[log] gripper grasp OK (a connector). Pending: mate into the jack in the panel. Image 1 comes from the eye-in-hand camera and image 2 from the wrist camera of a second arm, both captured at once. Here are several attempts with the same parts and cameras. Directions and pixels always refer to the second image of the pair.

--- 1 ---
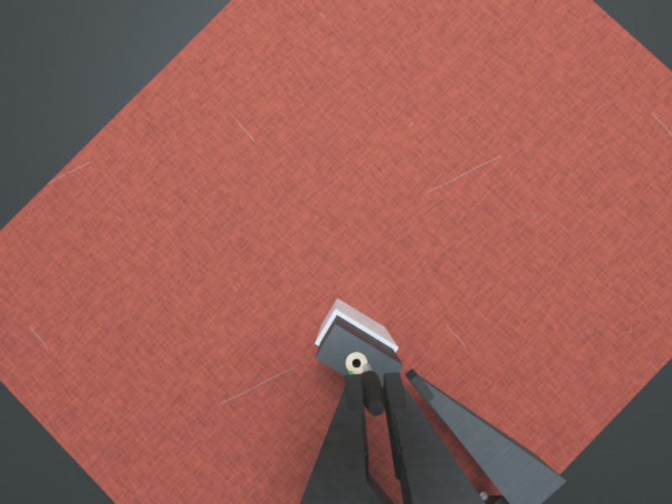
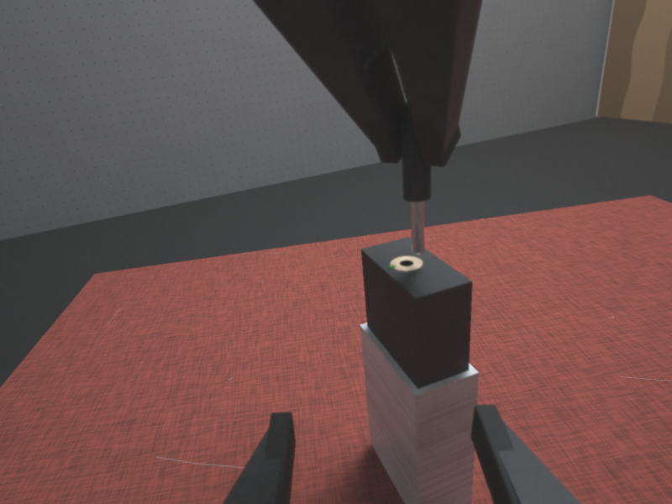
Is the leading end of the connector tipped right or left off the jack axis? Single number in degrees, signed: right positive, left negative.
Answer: 0.0

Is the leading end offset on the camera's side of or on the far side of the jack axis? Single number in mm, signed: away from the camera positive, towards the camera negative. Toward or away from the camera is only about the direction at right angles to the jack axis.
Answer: -2.5

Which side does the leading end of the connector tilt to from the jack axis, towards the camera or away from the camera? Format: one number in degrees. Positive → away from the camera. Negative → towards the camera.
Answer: 0.0
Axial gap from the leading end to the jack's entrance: 5.1 mm

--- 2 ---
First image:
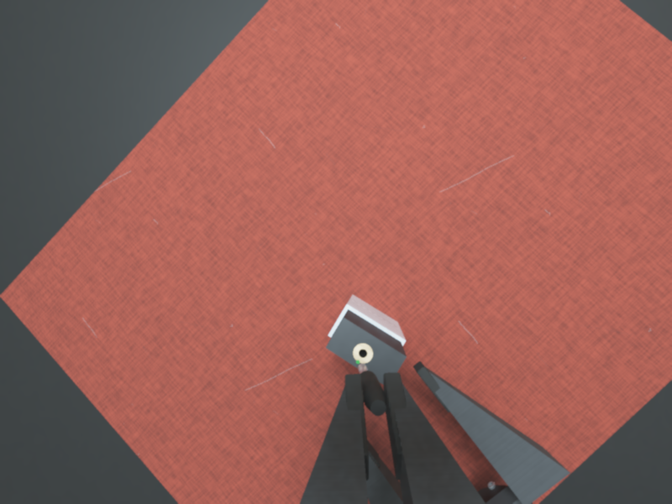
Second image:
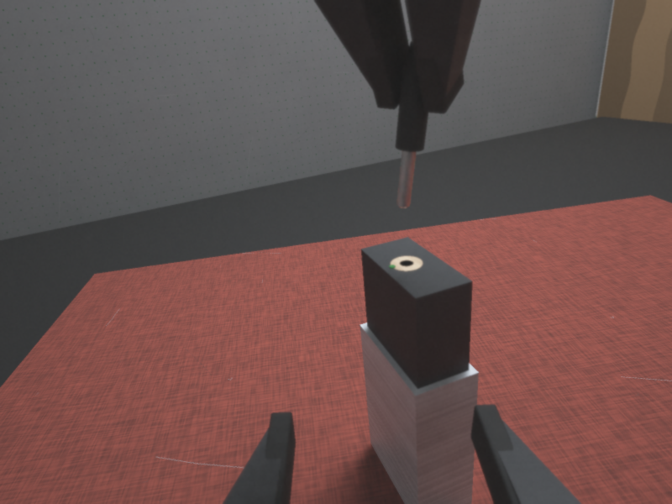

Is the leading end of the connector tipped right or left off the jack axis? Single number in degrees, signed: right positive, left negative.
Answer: -7.6

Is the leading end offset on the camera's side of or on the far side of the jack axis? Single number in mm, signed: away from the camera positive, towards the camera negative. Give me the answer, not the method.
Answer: -1.1

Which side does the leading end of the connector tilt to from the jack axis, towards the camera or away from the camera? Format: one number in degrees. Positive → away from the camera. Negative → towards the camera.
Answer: 3.7
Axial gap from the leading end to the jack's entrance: 20.0 mm
